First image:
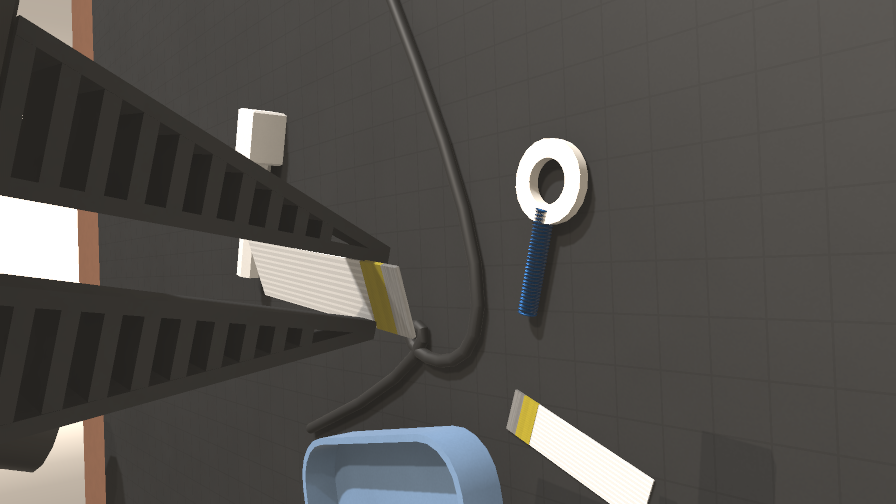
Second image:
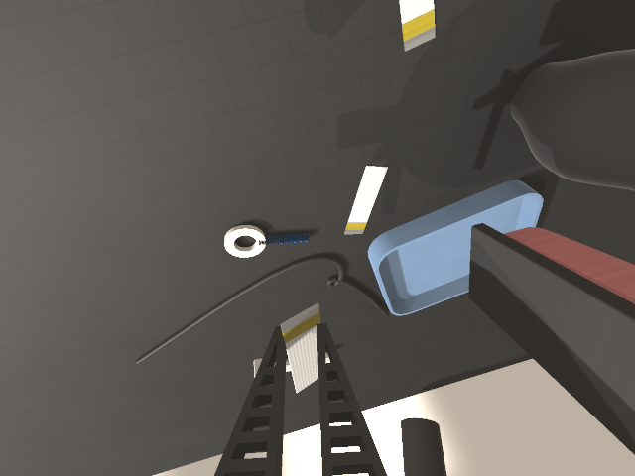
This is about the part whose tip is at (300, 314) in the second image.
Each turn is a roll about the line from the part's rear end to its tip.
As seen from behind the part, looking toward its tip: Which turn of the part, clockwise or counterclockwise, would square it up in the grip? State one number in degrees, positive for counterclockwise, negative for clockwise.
31
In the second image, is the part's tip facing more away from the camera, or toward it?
Toward
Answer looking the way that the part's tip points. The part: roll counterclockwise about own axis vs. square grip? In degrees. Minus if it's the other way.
-31
